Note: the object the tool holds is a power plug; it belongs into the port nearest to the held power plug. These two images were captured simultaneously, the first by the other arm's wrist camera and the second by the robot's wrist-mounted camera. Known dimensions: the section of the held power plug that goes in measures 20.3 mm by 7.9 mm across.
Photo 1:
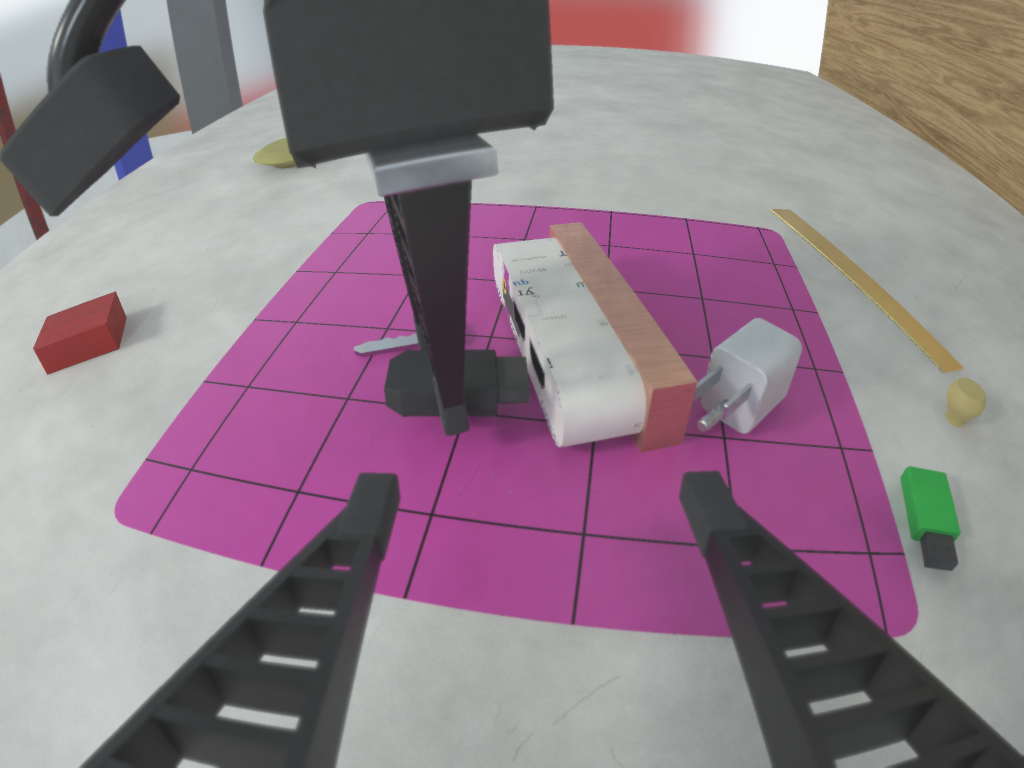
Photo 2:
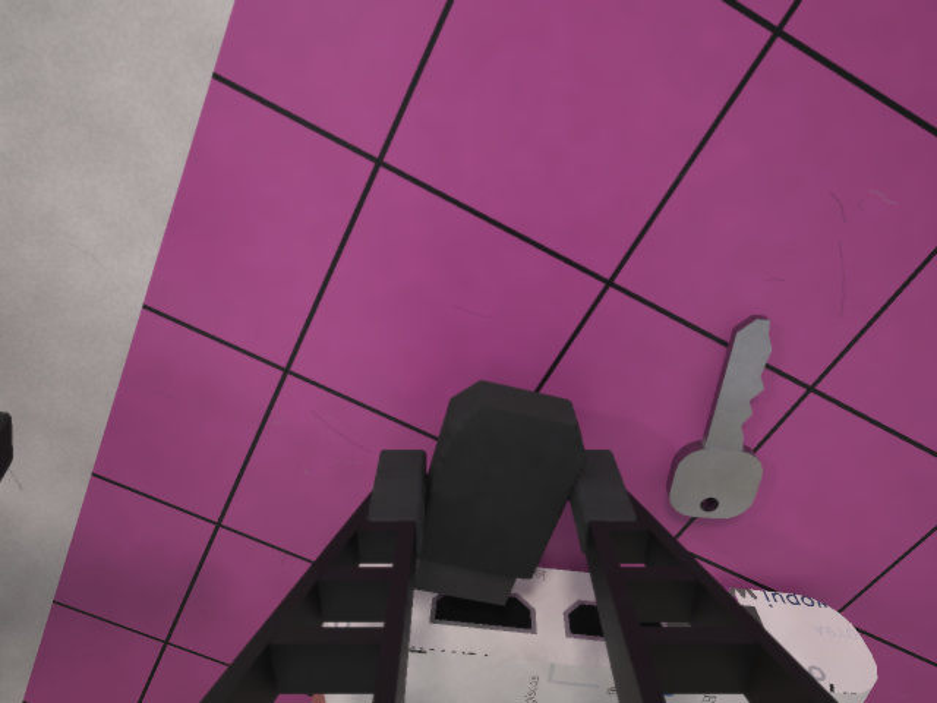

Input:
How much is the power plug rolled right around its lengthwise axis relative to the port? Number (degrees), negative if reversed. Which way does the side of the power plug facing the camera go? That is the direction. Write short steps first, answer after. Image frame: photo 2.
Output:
Across its tip, its midline runs from [412, 574] to [503, 591]
Matched to the port, that would run from [412, 572] to [503, 592]
So it's rolled about 3° right
Answer: 3
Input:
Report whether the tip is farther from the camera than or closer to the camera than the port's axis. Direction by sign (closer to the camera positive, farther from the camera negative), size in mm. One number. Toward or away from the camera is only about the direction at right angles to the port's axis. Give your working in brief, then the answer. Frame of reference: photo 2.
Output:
Photo 2: tip at [458, 582], port at [483, 608]
Photo 1: tip at [527, 381], port at [536, 365]
Let g be the gap along the axis, d the offset away from photo 2's camera, and s the offset to the right in photo 2
s ≈ -6.1 mm
In photo 2 it looks 4.2 mm out along the axis: 0.66 g + 0.75 d + 0.02 s = 4.2
In photo 1 it looks 4.1 mm out along the axis: 0.98 g + 0.14 d + 0.14 s = 4.1
Solving: g = 4.8 mm, d = 1.5 mm
Answer: -1.5
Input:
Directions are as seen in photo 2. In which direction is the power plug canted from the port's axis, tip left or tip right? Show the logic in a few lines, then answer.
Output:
Tip at [458, 582]
30 mm back along its center line: [496, 481]
If it were straight, that would be at [471, 471]
The difference has a component of 26.1 px right
At about 5.17 px/mm, that's 26.1 / 5.17 = 5.0 mm
Its tail end leans asin(5.0 / 30) = 10° that way, so its tip points left
Answer: left
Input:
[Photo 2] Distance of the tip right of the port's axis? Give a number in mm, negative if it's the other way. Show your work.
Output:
Tip at [458, 582], port at [483, 608]
Gap along the axis ≈ 4.9 mm
Pushed straight in, it lands at [456, 598]
Its miss has a component of 28.2 px left
Scale that way ≈ 4.6 px/mm
Offset = 28.2 / 4.6 = 6.1 mm
Answer: -6.1
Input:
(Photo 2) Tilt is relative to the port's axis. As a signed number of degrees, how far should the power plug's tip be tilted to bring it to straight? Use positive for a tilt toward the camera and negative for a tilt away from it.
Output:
+3°
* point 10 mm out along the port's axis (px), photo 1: [509, 369]
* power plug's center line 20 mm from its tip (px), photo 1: [470, 382]
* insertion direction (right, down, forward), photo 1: [0.98, -0.15, 0.15]
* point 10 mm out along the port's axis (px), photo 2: [488, 575]
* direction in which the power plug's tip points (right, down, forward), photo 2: [-0.25, 0.83, 0.49]
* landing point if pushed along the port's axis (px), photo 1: [540, 379]
